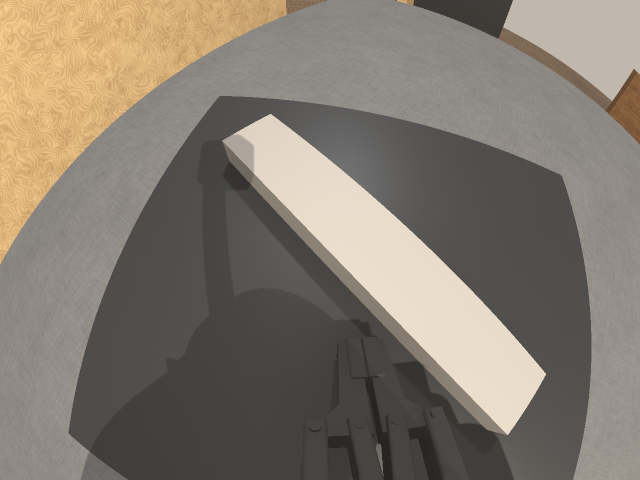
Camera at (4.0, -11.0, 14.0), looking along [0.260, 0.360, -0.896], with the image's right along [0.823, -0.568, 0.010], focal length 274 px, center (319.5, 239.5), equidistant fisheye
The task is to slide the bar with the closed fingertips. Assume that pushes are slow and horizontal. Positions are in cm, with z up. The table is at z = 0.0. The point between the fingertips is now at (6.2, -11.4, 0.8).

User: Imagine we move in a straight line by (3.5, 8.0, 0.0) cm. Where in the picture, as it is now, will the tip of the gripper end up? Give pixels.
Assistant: (323, 195)

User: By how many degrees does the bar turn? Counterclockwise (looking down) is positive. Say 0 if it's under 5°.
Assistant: -9

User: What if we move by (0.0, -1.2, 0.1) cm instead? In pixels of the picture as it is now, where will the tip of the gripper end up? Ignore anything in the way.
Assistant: (375, 367)

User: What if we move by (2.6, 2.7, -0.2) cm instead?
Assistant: (366, 275)

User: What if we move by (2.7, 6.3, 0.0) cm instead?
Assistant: (328, 223)
